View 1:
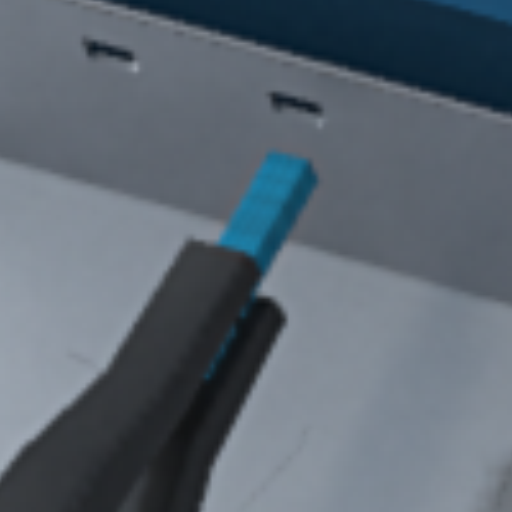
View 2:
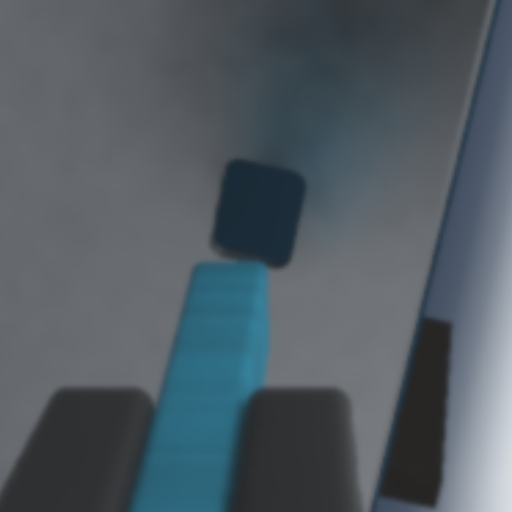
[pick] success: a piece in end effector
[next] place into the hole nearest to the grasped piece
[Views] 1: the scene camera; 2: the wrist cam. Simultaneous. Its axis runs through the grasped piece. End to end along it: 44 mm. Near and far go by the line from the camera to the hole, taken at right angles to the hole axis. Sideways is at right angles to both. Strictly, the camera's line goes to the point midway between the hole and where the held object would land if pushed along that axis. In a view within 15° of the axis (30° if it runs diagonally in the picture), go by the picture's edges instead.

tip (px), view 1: (295, 164)
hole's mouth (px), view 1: (297, 108)
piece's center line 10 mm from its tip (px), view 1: (269, 209)
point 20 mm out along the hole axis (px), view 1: (255, 203)
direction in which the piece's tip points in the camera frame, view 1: [0.36, -0.83, 0.42]
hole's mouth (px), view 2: (257, 214)
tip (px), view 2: (231, 307)
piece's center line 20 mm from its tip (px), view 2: (208, 419)
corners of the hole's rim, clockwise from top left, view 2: (225, 155), (309, 174), (288, 272), (207, 254)
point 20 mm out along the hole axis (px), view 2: (217, 319)
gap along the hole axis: 10.7 mm
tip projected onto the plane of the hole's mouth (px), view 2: (251, 253)
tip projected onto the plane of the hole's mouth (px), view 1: (317, 113)
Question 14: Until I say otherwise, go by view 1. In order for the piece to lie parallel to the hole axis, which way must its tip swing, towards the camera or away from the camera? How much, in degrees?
3 degrees towards
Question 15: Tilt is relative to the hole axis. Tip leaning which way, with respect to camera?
Away from the camera.
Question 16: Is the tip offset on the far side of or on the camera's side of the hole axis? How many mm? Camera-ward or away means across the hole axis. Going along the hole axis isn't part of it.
1.4 mm to the camera's side
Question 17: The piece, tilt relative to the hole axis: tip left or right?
right
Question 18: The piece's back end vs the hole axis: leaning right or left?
left
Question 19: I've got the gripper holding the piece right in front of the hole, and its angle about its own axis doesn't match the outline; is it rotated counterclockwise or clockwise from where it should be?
It's rotated 12° counterclockwise from where it should be.
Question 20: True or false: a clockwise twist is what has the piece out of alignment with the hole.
False
